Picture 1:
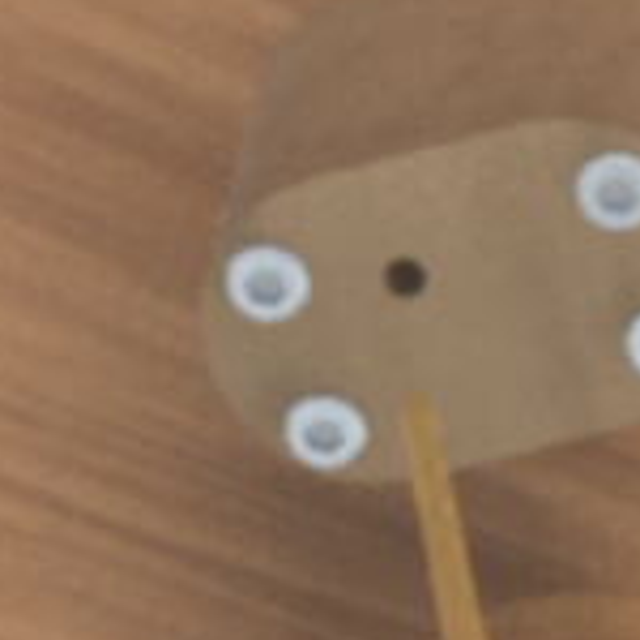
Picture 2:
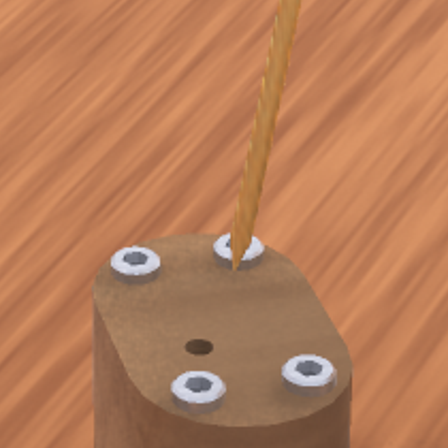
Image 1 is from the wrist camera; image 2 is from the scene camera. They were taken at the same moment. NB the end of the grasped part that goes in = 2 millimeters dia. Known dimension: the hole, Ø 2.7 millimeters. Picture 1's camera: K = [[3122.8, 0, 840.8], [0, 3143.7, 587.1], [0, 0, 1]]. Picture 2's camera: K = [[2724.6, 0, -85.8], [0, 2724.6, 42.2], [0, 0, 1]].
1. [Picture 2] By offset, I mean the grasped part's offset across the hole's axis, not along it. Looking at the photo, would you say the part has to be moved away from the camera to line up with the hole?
No

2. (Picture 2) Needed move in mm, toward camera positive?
0.9 mm

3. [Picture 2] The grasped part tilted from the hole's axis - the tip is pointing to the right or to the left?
left

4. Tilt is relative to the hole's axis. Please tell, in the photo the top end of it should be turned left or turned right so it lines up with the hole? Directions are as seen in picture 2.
left

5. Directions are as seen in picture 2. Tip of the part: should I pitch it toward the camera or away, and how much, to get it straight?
Away, 11°

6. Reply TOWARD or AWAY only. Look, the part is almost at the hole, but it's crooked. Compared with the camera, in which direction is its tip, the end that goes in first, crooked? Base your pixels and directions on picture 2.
TOWARD
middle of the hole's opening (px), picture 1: [404, 278]
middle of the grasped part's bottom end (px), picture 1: [411, 387]
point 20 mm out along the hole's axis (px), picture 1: [379, 438]
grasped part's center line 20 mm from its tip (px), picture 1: [459, 614]
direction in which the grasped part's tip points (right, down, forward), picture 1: [-0.23, -0.65, 0.72]
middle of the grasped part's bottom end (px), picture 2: [234, 269]
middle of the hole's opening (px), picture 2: [199, 347]
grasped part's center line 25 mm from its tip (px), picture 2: [288, 12]
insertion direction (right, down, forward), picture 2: [0.04, 0.88, 0.47]
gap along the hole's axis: 8.1 mm
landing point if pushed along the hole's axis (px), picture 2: [232, 342]
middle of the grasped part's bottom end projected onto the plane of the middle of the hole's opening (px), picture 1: [420, 325]

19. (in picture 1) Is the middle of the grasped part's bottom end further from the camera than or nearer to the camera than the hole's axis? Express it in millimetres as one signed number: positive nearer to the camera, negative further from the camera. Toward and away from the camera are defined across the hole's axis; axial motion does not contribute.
-2.9

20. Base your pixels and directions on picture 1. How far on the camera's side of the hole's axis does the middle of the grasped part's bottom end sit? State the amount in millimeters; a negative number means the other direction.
-2.9
